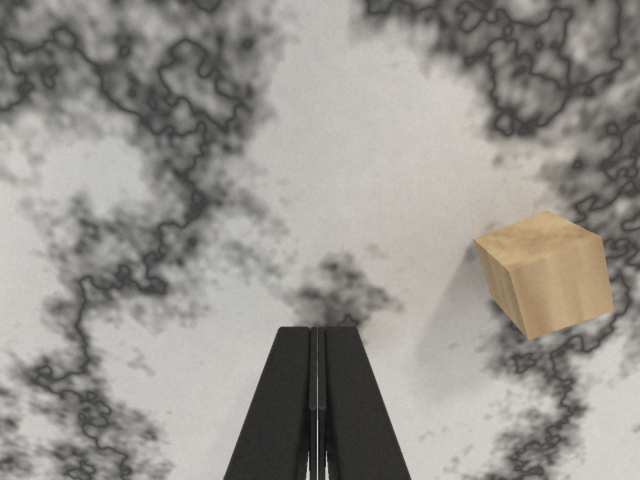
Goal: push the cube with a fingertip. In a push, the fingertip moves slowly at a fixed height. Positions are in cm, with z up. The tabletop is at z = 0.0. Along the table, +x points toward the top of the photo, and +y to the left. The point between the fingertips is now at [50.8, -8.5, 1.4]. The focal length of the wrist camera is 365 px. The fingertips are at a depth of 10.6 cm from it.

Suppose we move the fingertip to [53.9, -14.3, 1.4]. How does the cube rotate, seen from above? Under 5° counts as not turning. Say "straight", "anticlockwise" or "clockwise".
clockwise

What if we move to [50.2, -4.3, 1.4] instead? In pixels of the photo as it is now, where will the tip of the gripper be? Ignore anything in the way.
[176, 377]
